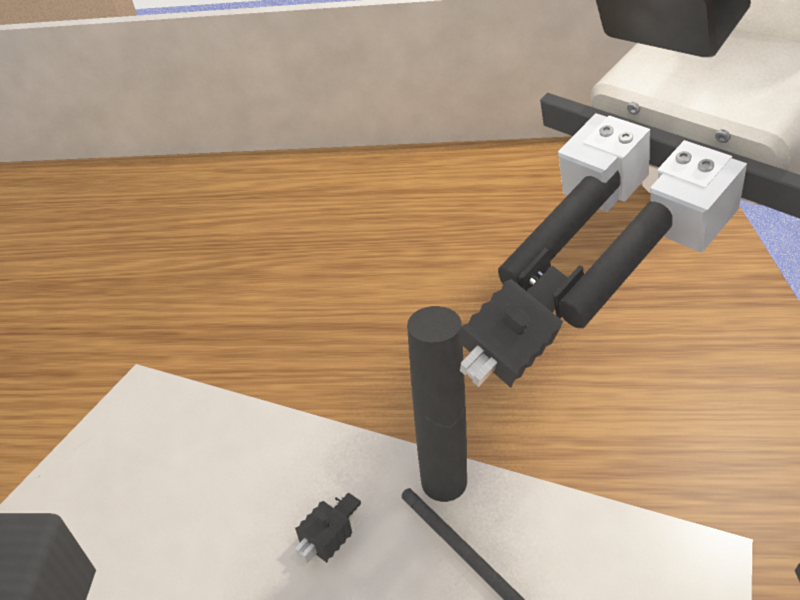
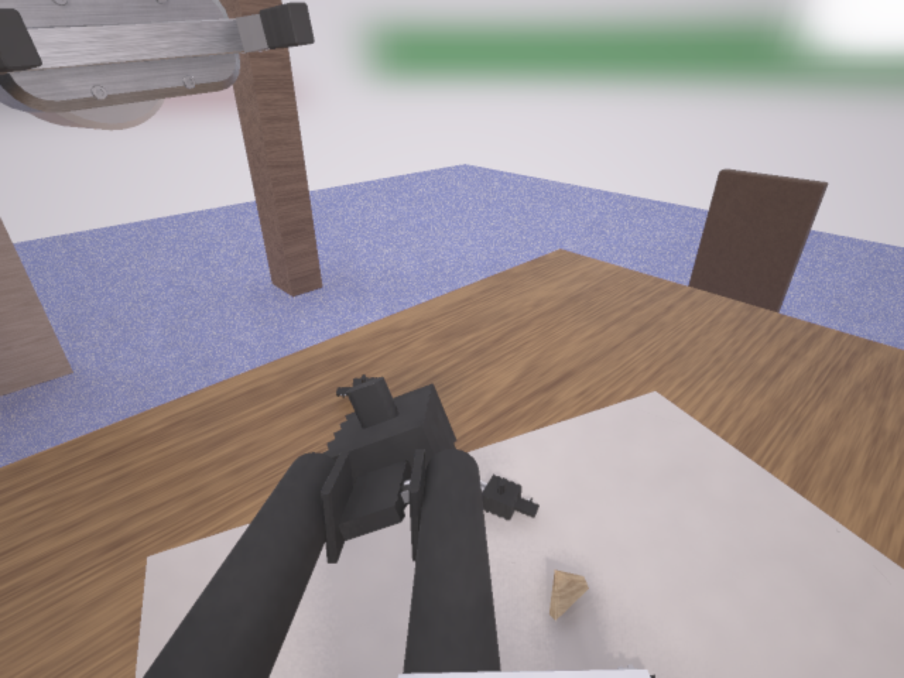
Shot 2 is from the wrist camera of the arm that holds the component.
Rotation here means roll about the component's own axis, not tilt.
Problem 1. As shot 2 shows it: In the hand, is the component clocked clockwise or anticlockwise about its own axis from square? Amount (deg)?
20° anticlockwise

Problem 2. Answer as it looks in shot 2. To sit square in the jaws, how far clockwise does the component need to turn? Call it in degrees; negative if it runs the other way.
20
